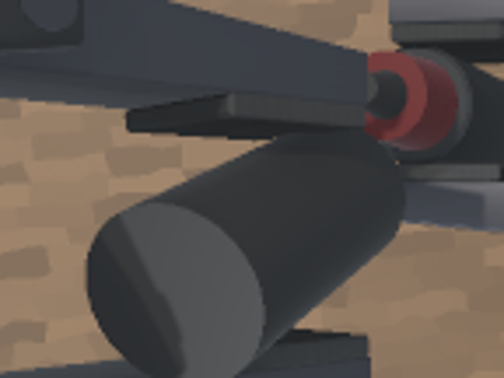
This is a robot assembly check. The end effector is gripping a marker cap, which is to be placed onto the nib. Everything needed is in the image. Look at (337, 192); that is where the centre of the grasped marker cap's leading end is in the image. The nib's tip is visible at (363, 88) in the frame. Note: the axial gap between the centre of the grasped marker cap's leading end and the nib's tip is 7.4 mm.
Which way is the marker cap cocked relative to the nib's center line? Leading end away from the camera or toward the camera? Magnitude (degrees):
away, 5°

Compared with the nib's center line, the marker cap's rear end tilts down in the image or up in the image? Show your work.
Leading end at (337, 192)
30 mm back along its center line: (205, 277)
If it were straight, that would be at (189, 180)
The difference has a component of 93.4 px down in the image
At about 10.67 px/mm, that's 93.4 / 10.67 = 8.8 mm
Its rear end leans asin(8.8 / 30) = 17° that way, so its leading end points up in the image
Answer: down
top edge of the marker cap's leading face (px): (341, 121)
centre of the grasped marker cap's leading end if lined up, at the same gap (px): (336, 80)
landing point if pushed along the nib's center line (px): (363, 194)
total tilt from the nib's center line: 18°
